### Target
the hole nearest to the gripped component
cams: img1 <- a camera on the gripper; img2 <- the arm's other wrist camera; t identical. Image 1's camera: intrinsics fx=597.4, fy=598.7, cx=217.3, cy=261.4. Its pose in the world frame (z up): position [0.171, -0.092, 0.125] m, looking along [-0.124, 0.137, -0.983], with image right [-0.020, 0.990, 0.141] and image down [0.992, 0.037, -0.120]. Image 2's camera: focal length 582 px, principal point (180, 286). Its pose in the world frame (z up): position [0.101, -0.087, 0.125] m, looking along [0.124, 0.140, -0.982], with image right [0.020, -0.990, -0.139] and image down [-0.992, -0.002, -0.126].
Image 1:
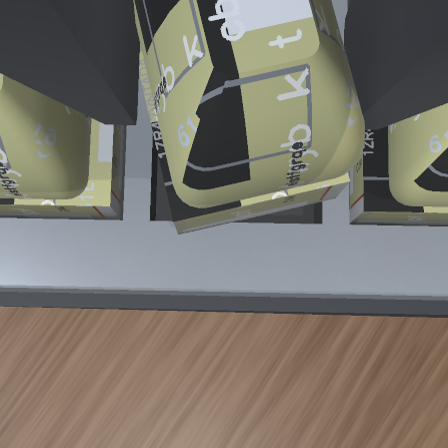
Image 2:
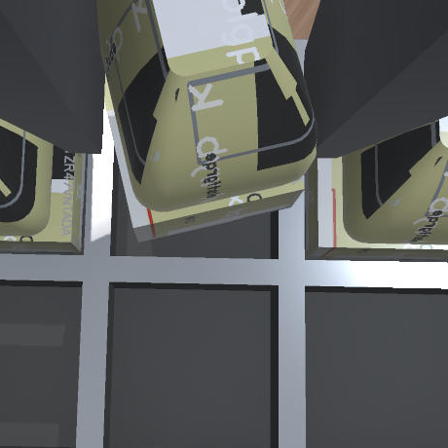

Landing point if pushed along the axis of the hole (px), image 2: (195, 163)
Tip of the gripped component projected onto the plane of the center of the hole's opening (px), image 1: (237, 151)
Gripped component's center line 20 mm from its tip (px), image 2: (200, 105)
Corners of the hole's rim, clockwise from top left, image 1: (155, 56), (322, 59), (322, 224), (149, 220)
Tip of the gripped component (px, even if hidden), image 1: (238, 142)
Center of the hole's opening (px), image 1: (237, 138)
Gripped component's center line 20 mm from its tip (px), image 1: (243, 97)
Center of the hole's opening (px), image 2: (195, 175)
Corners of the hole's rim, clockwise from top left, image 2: (115, 95), (278, 98), (278, 259), (109, 255)
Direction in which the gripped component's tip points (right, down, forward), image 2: [0.00, 0.12, 0.99]
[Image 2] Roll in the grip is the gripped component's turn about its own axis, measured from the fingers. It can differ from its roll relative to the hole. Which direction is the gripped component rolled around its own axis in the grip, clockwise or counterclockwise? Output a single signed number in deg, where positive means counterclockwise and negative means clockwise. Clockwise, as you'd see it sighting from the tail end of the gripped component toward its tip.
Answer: 14.3
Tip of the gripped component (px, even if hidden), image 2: (196, 153)
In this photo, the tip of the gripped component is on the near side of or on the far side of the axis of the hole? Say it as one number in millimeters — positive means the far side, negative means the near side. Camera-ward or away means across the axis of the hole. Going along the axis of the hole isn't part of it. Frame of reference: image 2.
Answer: 2.4
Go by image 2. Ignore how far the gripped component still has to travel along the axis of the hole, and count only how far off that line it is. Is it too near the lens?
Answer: No
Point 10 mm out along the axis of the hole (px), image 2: (197, 157)
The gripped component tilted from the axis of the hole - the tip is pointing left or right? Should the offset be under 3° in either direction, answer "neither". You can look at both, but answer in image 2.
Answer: neither
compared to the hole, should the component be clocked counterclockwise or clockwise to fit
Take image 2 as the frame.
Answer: clockwise
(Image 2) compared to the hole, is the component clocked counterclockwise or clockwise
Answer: counterclockwise
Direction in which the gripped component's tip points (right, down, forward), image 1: [0.00, 0.12, 0.99]
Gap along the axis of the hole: 5.1 mm
